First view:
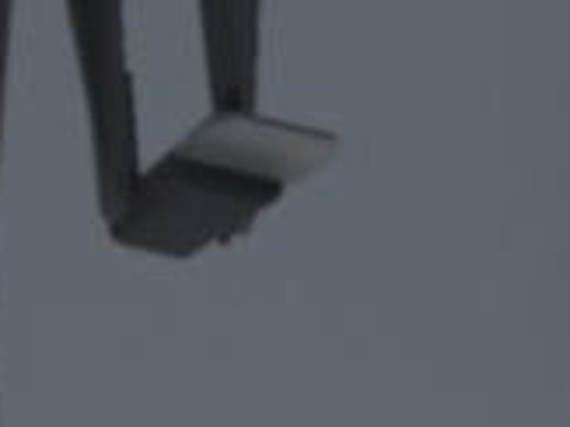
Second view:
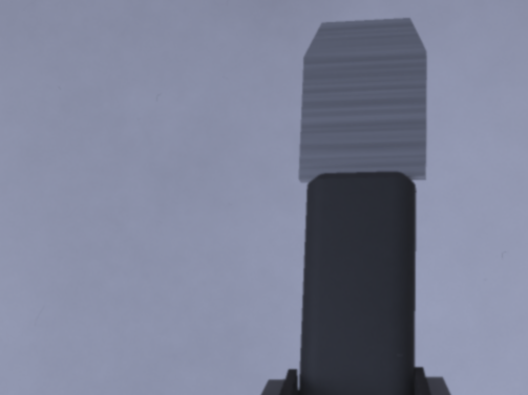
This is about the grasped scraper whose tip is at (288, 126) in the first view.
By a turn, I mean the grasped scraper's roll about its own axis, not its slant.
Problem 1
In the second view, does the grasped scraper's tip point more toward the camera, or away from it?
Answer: Away
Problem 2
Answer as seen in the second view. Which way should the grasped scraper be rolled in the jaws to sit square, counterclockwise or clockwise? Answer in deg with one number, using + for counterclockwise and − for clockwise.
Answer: -7
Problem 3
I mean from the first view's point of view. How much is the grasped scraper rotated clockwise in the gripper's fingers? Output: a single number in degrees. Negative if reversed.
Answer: 7
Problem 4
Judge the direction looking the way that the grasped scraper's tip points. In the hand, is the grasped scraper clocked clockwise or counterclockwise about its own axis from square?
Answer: Counterclockwise
